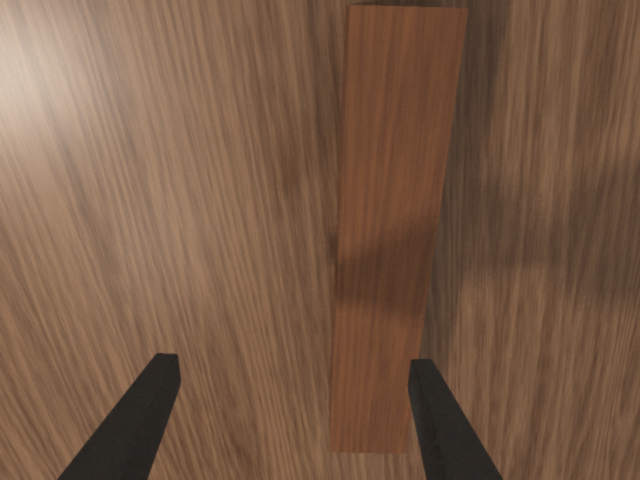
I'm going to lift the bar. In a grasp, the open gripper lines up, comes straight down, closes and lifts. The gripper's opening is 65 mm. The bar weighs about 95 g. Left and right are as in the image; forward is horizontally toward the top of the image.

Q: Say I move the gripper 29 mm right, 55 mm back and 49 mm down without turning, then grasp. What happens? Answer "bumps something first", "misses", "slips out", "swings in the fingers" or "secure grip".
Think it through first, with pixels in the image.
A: Open fingertips: (294, 392) and (448, 395)
Their height above the table: 19 mm
Way in: clear.
The fingers overlap it by 10 mm from their tips.
Width at the pads: 31 mm
Once gripped, the pads press on it head-on.
Weight: about 95 g
Center of mass: (379, 259), 62 mm horizontally from the middle of where it's gripped
The pads can hold that.
Answer: secure grip
